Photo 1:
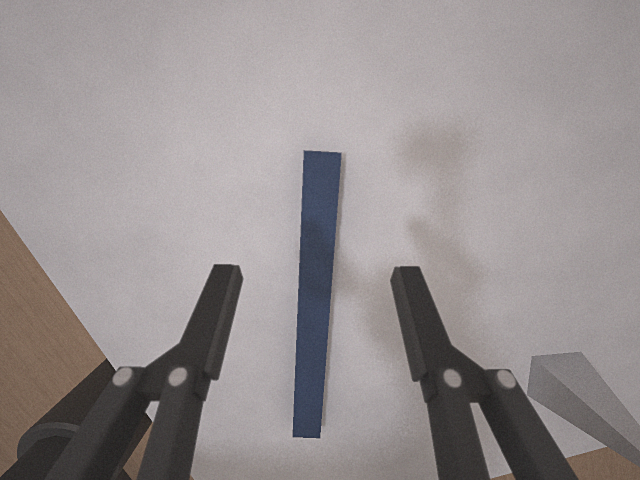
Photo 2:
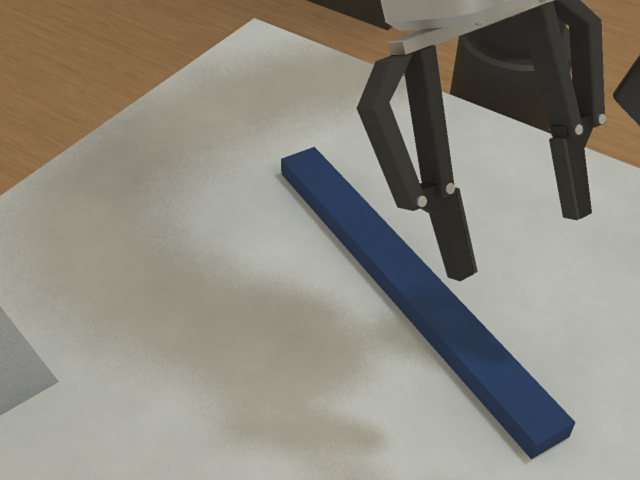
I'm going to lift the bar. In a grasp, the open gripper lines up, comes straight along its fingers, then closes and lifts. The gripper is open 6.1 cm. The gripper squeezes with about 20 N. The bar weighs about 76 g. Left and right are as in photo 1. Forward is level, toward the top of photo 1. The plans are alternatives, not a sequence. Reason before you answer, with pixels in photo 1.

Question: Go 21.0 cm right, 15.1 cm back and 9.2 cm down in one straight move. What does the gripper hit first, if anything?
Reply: Path of the gripper's tip: (317, 272) to (552, 389)
Height above the table: 10.0 cm to 0.7 cm
After 19.6 cm, a finger hits the steel pyramid at (631, 443).
Answer: The steel pyramid

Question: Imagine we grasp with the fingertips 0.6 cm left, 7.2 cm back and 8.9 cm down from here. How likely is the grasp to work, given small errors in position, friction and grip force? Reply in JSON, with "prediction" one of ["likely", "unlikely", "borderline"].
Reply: Open fingertips: (272, 313) and (348, 313)
Their height above the table: 1.0 cm
Way in: clear.
The fingers overlap it by 0.6 cm from their tips.
Width at the pads: 2.5 cm
Once gripped, the pads press on it head-on.
Weight: about 76 g
Center of mass: (313, 312)
The pads can hold that.
Answer: {"prediction": "likely"}
